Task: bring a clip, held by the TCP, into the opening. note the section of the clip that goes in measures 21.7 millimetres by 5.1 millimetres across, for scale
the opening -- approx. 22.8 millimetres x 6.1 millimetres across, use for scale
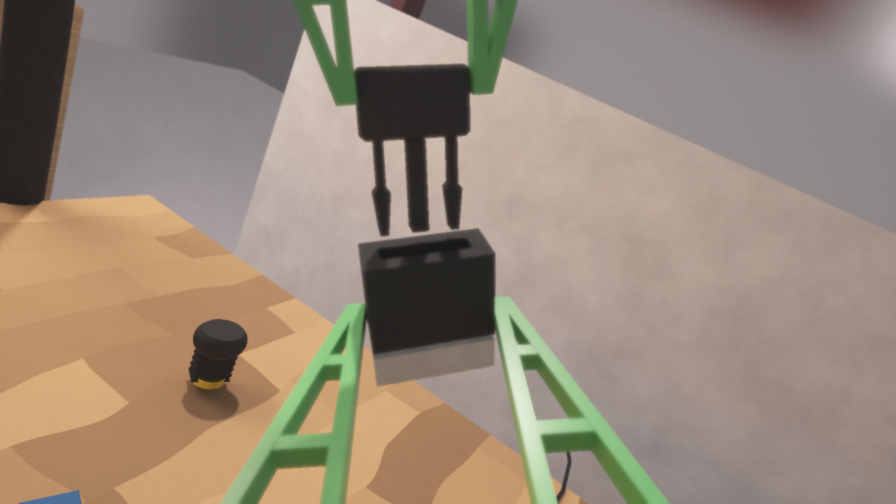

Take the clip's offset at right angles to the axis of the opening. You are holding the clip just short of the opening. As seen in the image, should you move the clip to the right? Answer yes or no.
Yes
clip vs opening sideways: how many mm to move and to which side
1.2 mm, right
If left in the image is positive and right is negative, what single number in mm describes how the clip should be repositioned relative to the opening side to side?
-1.2 mm
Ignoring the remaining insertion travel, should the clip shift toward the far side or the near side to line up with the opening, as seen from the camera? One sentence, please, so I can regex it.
It should shift toward the near side.
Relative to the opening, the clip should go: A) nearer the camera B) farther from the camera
A
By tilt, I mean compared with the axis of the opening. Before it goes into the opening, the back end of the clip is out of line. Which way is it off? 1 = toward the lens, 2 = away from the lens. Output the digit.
2
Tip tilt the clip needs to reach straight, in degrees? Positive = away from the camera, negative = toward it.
+7°
